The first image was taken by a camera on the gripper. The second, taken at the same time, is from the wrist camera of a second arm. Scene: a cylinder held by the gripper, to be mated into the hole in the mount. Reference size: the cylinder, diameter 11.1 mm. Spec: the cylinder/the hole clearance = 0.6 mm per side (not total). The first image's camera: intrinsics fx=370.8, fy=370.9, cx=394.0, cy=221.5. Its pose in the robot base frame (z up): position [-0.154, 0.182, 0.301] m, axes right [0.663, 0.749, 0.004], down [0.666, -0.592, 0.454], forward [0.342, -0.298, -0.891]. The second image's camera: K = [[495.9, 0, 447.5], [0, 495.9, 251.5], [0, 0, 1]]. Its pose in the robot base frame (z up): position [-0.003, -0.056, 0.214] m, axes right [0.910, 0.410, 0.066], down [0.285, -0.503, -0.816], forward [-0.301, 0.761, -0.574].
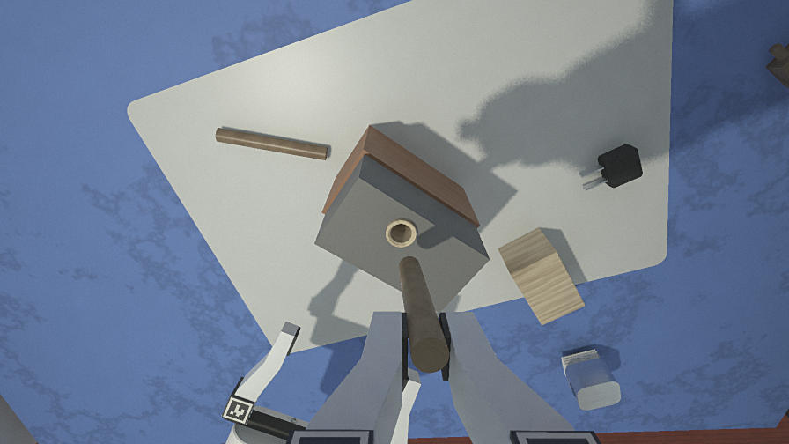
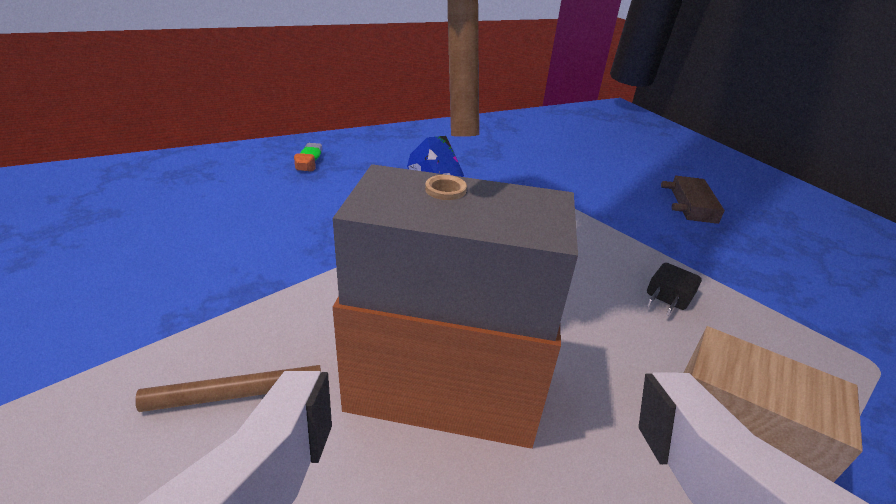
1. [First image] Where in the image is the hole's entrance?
(401, 234)

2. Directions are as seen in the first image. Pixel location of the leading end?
(409, 266)

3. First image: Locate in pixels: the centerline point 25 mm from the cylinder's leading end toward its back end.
(413, 283)

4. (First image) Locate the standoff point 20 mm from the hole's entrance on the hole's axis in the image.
(401, 253)

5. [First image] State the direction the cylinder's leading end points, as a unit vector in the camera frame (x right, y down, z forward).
[-0.03, -0.18, 0.98]

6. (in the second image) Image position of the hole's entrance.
(446, 183)

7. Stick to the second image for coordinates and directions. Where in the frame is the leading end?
(465, 134)

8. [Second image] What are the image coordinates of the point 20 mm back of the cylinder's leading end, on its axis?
(464, 80)

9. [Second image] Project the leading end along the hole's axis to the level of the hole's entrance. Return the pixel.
(460, 188)

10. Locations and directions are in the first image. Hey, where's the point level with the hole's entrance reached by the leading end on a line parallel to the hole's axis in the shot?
(407, 243)

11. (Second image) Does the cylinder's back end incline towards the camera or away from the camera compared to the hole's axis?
Away

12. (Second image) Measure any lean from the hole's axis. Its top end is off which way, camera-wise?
Away from the camera.

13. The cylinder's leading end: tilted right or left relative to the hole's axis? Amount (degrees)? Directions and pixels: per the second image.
6.1° right

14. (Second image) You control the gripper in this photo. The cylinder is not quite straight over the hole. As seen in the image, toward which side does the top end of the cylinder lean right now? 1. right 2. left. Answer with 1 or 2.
2

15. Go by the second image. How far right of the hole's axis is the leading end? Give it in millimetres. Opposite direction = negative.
6.1

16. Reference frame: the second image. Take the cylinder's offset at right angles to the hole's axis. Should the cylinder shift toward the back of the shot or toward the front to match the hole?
Toward the back

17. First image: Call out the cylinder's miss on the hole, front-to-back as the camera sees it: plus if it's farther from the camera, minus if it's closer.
+6.2 mm

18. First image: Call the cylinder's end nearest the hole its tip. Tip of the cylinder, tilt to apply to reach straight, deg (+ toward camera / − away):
16.6°

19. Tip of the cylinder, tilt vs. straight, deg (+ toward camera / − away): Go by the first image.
-16.6°
